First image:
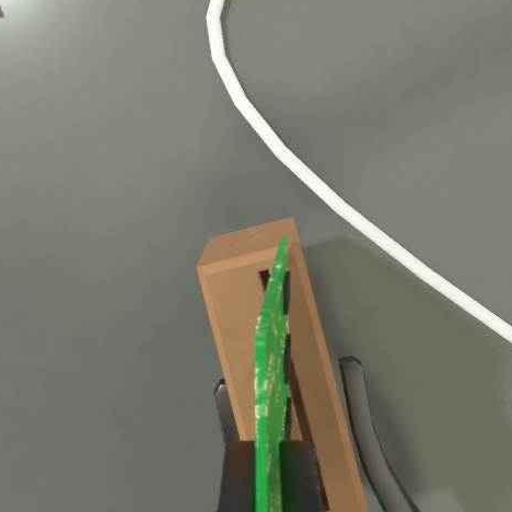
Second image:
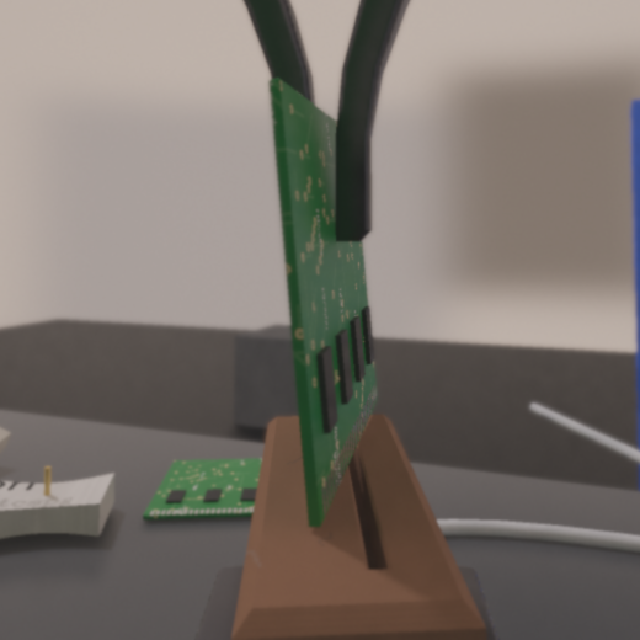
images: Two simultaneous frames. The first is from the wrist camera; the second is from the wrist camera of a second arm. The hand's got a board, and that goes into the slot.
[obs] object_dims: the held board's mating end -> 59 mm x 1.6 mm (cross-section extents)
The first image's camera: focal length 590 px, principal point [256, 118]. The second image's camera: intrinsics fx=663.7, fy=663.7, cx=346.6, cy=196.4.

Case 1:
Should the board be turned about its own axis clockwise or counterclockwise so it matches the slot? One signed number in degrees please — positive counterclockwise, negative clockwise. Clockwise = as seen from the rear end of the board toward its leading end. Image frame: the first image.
14

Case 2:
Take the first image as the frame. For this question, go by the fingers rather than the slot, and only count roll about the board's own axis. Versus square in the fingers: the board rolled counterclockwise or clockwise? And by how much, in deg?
0 degrees

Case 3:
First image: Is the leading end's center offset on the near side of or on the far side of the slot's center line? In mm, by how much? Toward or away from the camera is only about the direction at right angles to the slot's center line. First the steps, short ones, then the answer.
The first image: leading end at [285, 360], slot at [294, 392]
The second image: leading end at [352, 447], slot at [357, 472]
Let g be the gap along the axis, d the offset away from the first image's camera, and s the offset to the right in the first image
s ≈ -1.5 mm
In the first image it looks -6.9 mm out along the axis: 0.43 g + 0.9 d + 0.01 s = -6.9
In the second image it looks 3.9 mm out along the axis: 0.94 g - 0.34 d - 0.03 s = 3.9
Solving: g = 1.1 mm, d = -8.2 mm
Final answer: Near side, 8.2 mm

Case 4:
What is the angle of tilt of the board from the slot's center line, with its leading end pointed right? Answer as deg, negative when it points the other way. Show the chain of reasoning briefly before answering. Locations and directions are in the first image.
Leading end at [285, 360]
50 mm back along its center line: [267, 504]
If it were straight, that would be at [296, 498]
The difference has a component of 29.7 px left
At about 6.57 px/mm, that's 29.7 / 6.57 = 4.5 mm
Its rear end leans asin(4.5 / 50) = 5° that way, so its leading end points right
Final answer: 5

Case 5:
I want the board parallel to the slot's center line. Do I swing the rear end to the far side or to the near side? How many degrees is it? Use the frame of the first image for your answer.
Near side, 1 degree
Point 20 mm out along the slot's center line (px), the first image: [299, 438]
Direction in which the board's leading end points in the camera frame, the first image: [0.10, -0.03, 0.99]
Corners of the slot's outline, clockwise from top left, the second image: [339, 419], [350, 418], [388, 566], [368, 566]
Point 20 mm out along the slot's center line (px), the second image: [356, 345]
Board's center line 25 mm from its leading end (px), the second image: [338, 302]
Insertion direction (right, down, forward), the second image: [0.00, 1.00, -0.05]
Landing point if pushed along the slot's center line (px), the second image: [352, 454]
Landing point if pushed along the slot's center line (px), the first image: [285, 358]
